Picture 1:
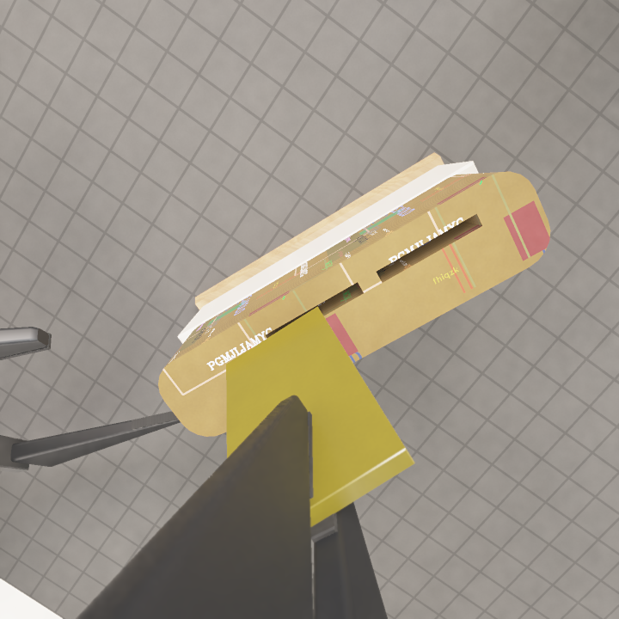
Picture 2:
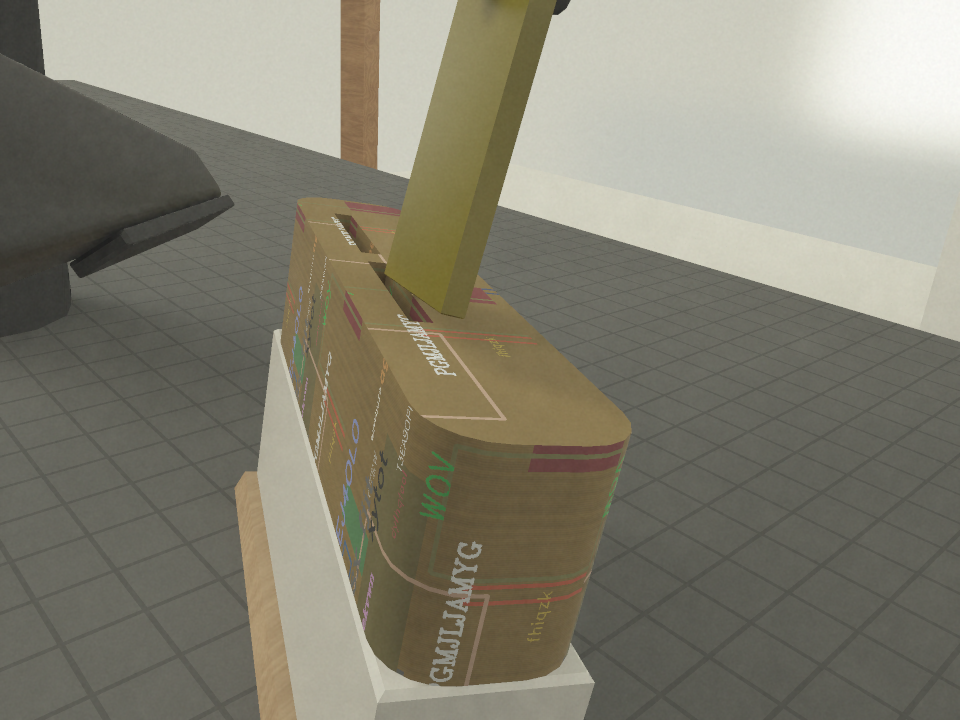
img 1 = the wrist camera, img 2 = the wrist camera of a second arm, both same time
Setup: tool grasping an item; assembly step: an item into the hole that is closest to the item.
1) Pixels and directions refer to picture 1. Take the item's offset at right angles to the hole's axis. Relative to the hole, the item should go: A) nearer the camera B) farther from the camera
A
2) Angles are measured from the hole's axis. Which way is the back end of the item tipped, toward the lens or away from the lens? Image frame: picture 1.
Away from the lens
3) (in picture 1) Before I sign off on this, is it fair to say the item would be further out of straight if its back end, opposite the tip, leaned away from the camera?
Yes
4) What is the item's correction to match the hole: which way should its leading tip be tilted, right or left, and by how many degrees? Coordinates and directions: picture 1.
Right, 11 degrees
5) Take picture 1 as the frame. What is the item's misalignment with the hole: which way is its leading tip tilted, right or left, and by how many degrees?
Left, 11 degrees
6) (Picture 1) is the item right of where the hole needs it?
no
